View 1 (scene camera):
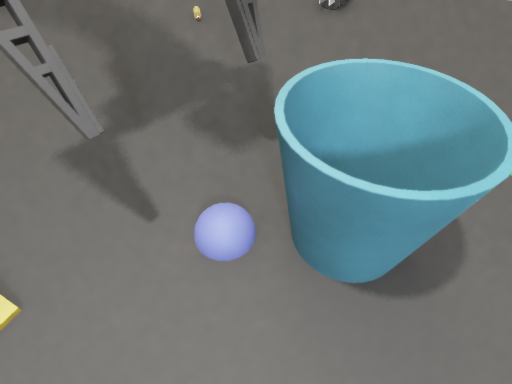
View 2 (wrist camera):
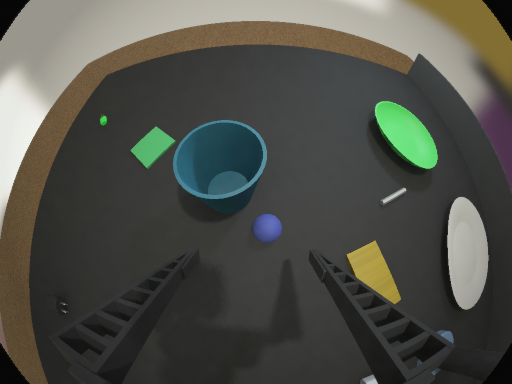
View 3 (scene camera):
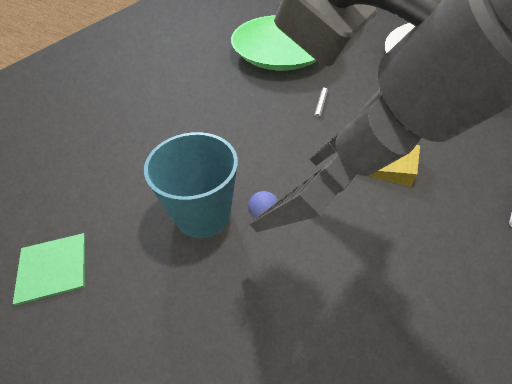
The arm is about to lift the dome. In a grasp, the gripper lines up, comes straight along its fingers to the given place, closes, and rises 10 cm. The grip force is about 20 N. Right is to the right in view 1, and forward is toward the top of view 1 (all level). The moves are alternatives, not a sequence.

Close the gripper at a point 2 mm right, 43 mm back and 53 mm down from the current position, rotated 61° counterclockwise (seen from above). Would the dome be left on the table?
Yes.

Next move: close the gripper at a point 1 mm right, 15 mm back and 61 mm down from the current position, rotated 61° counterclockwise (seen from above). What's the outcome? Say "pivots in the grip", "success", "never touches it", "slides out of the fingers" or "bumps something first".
slides out of the fingers

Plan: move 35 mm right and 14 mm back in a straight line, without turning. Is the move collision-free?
Yes

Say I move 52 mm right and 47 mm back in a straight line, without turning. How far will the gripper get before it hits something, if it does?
About 43 mm

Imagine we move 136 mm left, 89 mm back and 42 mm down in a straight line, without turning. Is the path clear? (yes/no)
yes
